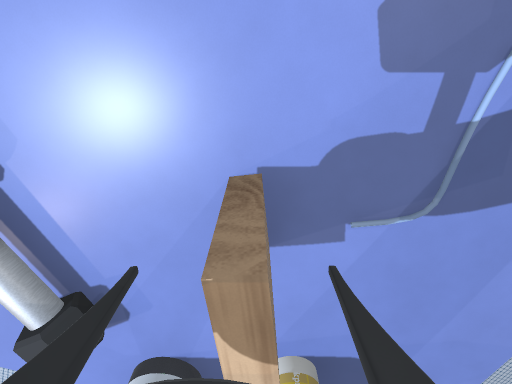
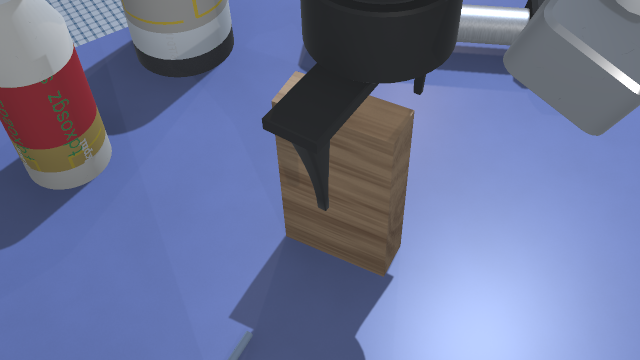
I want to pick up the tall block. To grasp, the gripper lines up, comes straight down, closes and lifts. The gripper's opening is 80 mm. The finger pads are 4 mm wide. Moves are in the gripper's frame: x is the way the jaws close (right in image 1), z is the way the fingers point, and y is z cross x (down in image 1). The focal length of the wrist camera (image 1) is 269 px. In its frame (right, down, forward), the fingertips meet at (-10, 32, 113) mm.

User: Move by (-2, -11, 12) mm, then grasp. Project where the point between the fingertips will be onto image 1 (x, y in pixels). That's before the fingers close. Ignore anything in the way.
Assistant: (229, 230)

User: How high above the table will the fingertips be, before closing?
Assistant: 64 mm

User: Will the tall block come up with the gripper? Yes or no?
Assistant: Yes
